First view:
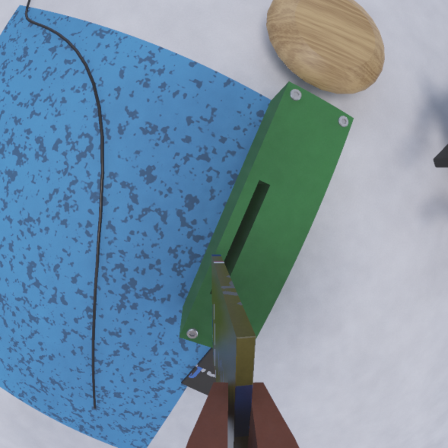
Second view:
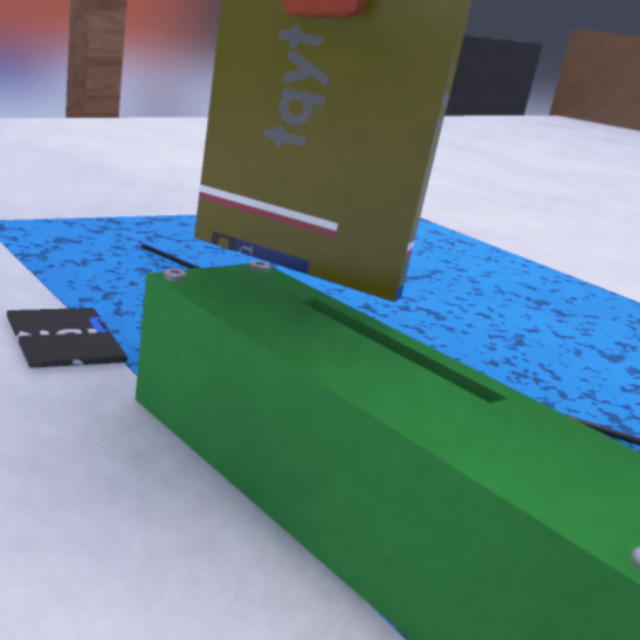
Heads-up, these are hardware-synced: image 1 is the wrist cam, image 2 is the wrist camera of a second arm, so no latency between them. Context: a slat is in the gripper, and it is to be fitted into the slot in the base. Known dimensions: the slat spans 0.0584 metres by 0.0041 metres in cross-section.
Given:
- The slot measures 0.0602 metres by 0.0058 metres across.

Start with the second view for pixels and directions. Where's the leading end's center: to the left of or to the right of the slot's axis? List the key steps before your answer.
Leading end at [291, 266], slot at [392, 344]
Gap along the axis ≈ 7.4 mm
Pushed straight in, it lands at [287, 293]
Its miss has a component of 112.2 px to the left
Scale that way ≈ 4.13 px/mm
Offset = 112.2 / 4.13 = 27.2 mm
So: left
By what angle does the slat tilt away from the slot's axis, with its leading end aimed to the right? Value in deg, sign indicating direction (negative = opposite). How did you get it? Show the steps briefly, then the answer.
Leading end at [291, 266]
50 mm back along its center line: [326, 63]
If it were straight, that would be at [324, 62]
The difference has a component of 2.9 px to the right
At about 4.33 px/mm, that's 2.9 / 4.33 = 0.7 mm
Its back end leans asin(0.7 / 50) = 1° that way, so its leading end points to the left
So: -1
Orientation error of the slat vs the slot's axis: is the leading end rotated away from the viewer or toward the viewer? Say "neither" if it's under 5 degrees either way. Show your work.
If it were straight, the slat would be seen about 73° from end-on
It's seen about 71° from end-on
Its back end leans 73 - 71 = 2° toward the viewer, so its leading end points away from the viewer
So: neither
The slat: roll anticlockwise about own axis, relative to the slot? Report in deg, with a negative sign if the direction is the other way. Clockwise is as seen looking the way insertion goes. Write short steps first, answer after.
Across its leading end, its midline runs from [197, 236] to [397, 301]
Matched to the slot, that would run from [226, 231] to [370, 310]
So it's rolled about 23° anticlockwise
So: +23
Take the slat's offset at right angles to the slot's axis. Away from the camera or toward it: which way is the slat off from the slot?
away
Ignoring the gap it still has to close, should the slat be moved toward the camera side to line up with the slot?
Yes
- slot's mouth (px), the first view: [239, 241]
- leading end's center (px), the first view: [216, 312]
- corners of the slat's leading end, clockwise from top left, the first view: [211, 254], [220, 254], [220, 361], [213, 361]
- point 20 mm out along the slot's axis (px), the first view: [246, 251]
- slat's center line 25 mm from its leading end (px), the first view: [222, 339]
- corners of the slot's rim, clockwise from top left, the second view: [298, 301], [316, 298], [508, 398], [490, 403]
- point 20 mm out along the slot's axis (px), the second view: [410, 261]
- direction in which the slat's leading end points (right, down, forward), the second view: [-0.12, 0.89, 0.43]
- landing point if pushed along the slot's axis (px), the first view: [215, 306]
